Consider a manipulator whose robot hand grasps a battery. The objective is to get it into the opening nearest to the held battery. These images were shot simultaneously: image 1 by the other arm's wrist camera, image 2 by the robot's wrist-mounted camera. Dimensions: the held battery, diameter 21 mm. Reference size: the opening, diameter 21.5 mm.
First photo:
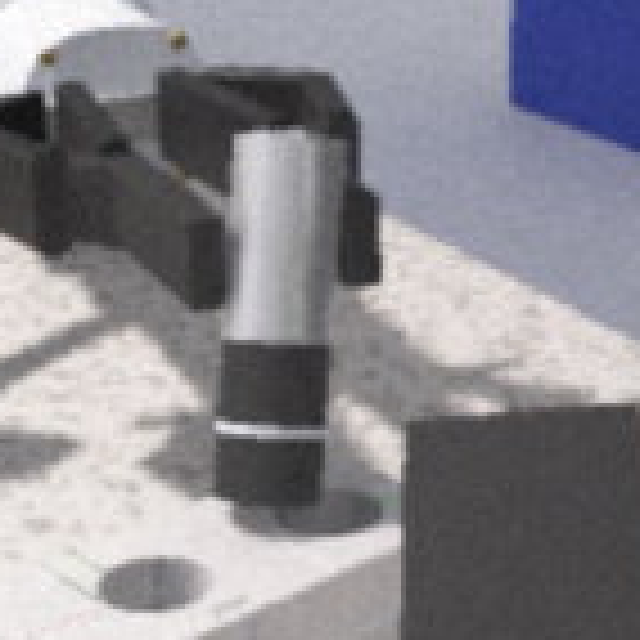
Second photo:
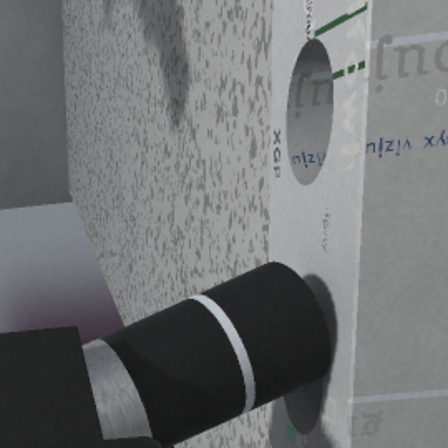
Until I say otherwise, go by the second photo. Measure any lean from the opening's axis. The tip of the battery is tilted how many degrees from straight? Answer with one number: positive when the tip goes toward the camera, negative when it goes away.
-9°
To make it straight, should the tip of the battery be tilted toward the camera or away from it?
The tip should be tilted 9° toward the camera.
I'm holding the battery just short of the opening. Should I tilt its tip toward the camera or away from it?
Toward the camera.
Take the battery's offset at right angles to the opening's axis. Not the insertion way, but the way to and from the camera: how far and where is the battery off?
8.2 mm too close to the camera
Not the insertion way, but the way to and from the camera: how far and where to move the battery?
8.2 mm farther from the camera
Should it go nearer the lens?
No
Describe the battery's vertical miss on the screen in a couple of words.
Too far up
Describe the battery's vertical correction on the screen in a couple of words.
Move it down
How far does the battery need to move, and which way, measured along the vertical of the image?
8.8 mm toward the bottom
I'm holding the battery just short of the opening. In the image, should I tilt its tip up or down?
Down
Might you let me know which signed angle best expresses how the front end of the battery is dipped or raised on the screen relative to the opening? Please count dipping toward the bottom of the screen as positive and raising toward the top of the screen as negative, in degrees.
-19°
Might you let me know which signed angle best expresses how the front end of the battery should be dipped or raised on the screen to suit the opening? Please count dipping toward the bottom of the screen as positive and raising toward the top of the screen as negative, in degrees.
+19°
